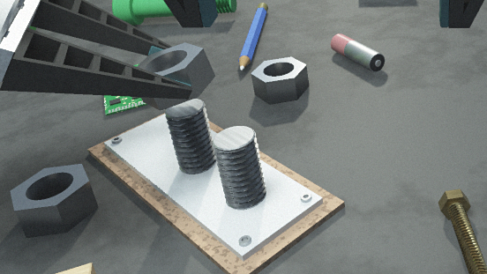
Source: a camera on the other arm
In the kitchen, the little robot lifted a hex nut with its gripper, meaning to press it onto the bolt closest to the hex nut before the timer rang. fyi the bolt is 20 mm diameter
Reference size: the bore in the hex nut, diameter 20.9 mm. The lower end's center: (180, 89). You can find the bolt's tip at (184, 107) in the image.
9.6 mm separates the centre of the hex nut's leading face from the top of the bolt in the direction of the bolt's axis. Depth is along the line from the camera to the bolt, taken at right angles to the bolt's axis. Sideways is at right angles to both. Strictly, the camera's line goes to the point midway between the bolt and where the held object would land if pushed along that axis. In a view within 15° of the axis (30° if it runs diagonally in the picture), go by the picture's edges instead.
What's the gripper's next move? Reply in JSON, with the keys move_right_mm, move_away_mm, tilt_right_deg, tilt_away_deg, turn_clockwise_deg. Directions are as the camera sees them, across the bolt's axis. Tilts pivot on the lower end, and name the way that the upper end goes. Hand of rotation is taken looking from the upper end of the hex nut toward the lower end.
{"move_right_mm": 0.0, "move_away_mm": -2.1, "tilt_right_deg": 10, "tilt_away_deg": -1, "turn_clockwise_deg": 0}
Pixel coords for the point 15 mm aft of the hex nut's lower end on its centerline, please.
(168, 64)
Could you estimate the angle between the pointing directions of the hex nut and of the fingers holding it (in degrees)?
46°
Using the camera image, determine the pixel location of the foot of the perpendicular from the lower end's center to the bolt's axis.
(180, 91)
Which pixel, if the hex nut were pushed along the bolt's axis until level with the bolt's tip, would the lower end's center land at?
(184, 105)
